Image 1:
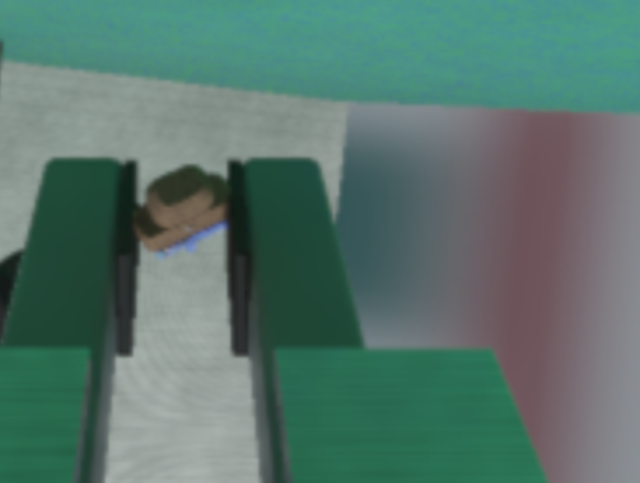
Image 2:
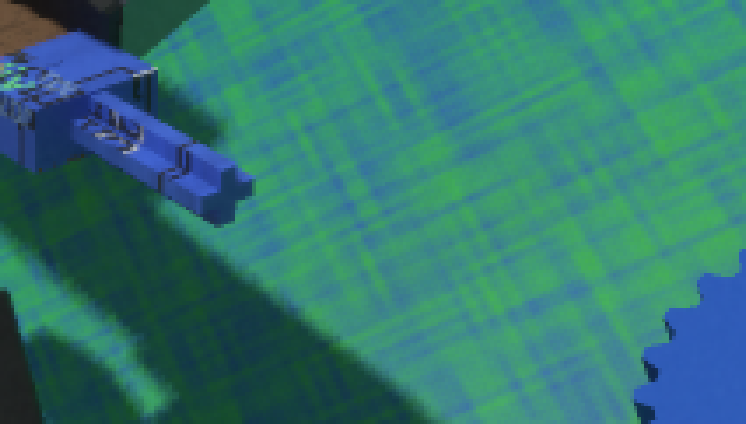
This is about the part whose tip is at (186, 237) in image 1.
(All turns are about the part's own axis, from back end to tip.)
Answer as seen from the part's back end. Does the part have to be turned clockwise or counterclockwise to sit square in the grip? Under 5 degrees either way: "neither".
Clockwise

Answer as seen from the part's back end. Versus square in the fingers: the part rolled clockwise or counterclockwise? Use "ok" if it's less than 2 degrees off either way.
Counterclockwise

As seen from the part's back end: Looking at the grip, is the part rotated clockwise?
No
